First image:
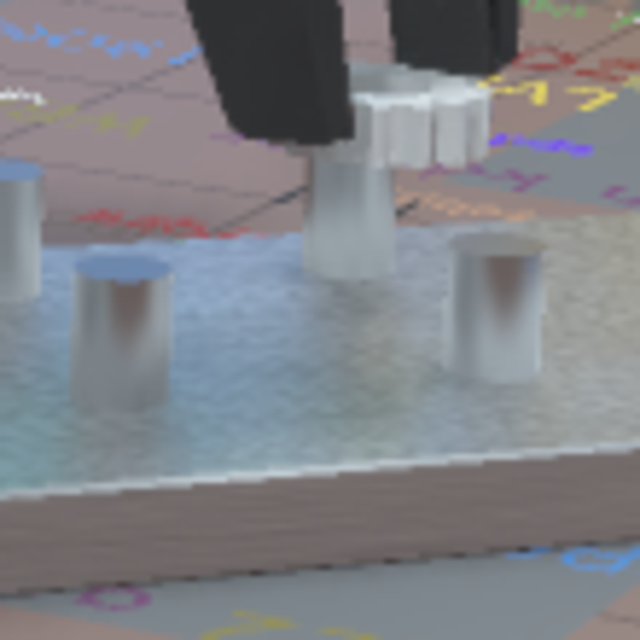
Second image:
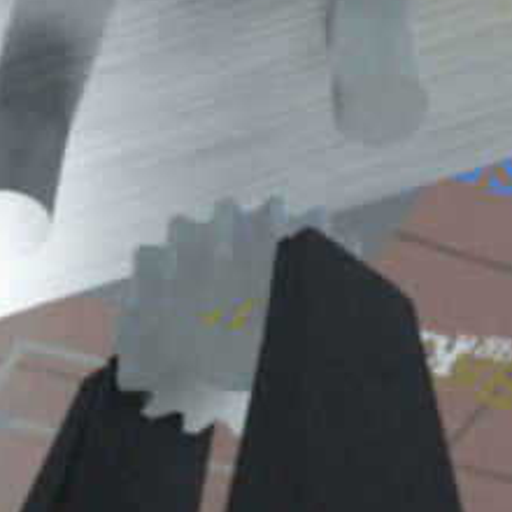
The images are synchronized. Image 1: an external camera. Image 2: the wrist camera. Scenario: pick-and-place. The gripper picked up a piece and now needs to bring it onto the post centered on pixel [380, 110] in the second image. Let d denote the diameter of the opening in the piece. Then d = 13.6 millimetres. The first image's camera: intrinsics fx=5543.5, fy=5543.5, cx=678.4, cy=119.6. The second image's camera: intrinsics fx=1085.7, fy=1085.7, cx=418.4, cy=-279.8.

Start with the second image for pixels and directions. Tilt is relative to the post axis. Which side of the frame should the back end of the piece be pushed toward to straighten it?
Left
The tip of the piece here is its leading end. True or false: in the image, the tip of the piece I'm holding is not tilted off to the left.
False
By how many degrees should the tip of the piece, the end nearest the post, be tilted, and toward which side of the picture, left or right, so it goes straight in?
2° to the right
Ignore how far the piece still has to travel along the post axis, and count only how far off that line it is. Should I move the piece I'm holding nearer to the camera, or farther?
I should move it nearer.
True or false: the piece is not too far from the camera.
False
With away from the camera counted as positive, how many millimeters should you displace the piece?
-8.9 mm
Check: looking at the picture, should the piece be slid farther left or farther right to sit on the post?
Farther right
